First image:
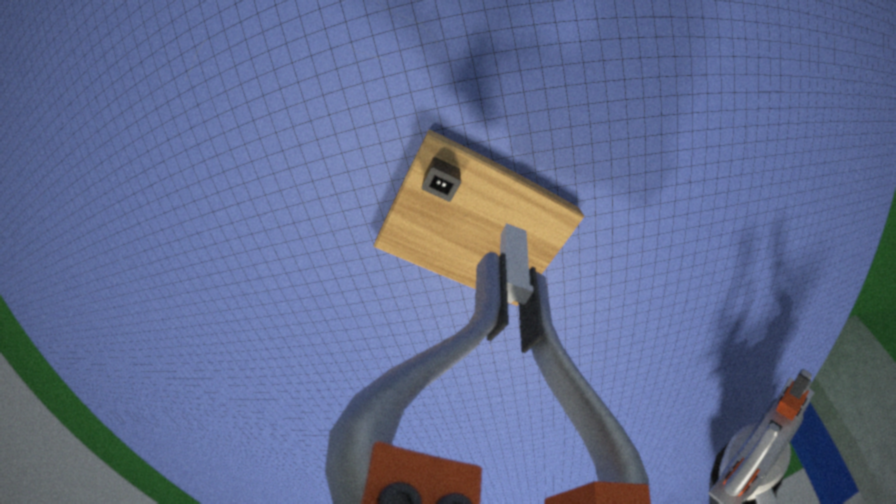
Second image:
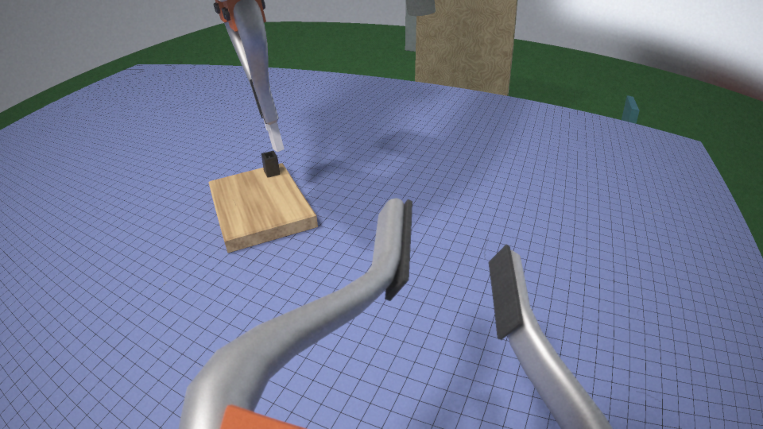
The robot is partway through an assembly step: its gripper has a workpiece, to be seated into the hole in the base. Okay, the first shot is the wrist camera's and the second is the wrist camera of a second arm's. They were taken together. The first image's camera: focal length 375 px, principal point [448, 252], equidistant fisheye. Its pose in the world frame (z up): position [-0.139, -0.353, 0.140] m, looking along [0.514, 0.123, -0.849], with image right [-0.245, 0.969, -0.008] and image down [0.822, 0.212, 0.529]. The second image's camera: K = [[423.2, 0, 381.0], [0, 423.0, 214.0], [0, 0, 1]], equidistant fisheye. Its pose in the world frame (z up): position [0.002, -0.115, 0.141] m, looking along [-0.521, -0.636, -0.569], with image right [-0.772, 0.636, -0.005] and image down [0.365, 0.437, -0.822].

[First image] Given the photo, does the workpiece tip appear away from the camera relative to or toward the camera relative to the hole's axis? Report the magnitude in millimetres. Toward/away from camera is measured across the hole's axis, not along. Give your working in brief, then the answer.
The first image: tip at [513, 231], hole at [441, 185]
The second image: tip at [278, 149], hole at [269, 155]
Let g be the gap along the axis, d the offset away from the first image's camera, and s the offset to the right in the first image
s ≈ 21.3 mm
In the first image it looks 13.0 mm out along the axis: 0.37 g + 0.9 d - 0.21 s = 13.0
In the second image it looks 2.3 mm out along the axis: 0.9 g - 0.31 d - 0.3 s = 2.3
Solving: g = 14.3 mm, d = 13.5 mm
Answer: Away, 13.5 mm

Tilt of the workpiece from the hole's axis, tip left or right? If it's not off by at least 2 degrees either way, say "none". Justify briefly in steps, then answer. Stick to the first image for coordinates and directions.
Tip at [513, 231]
20 mm back along its center line: [513, 270]
If it were straight, that would be at [523, 267]
The difference has a component of 10.0 px left
At about 3.63 px/mm, that's 10.0 / 3.63 = 2.8 mm
Its tail end leans asin(2.8 / 20) = 8° that way, so its tip points right
Answer: Right

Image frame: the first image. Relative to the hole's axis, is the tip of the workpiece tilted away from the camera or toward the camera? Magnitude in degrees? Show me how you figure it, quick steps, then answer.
If it were straight, the workpiece would be seen about 30° from end-on
It's seen about 32° from end-on
Its tail end leans 32 - 30 = 2° away from the camera, so its tip points toward the camera
Answer: Toward, 2 degrees

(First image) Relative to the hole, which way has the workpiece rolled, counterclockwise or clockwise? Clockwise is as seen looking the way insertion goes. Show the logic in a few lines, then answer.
Across its tip, its midline runs from [503, 228] to [523, 235]
Matched to the hole, that would run from [504, 226] to [522, 236]
So it's rolled about 8° counterclockwise
Answer: Counterclockwise
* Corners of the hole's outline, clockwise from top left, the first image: [434, 174], [454, 183], [447, 195], [428, 186]
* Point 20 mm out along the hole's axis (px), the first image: [439, 211]
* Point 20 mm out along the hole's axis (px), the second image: [265, 126]
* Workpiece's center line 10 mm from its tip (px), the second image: [274, 133]
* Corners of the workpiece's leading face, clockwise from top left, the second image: [273, 149], [279, 146], [284, 149], [277, 152]
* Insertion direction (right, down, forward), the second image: [0.00, 0.82, 0.57]
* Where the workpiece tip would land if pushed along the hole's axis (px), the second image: [281, 171]
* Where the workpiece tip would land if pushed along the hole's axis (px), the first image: [507, 212]

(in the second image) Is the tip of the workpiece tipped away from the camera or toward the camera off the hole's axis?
Toward

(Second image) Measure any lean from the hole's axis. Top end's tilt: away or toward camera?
away
